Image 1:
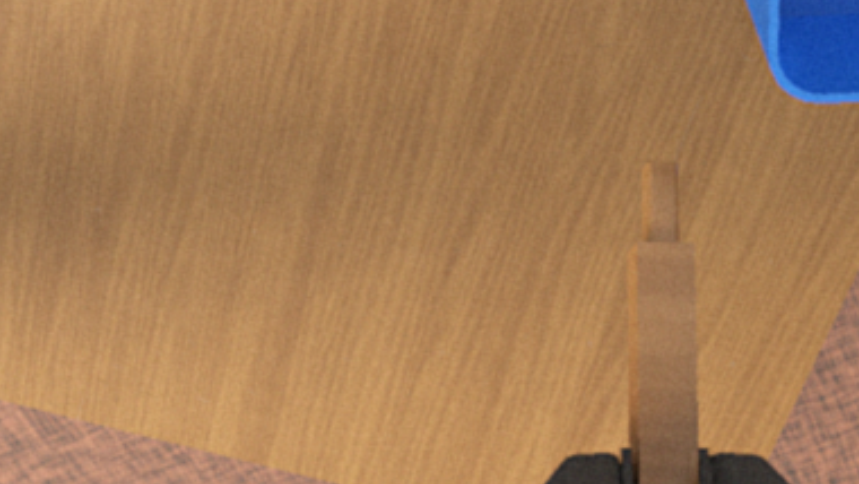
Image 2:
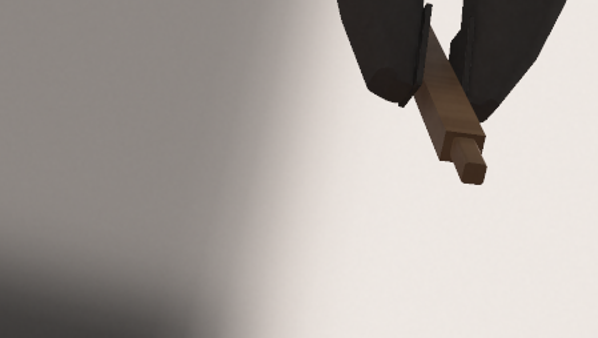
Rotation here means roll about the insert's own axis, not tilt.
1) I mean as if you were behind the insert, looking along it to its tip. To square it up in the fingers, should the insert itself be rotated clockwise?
no
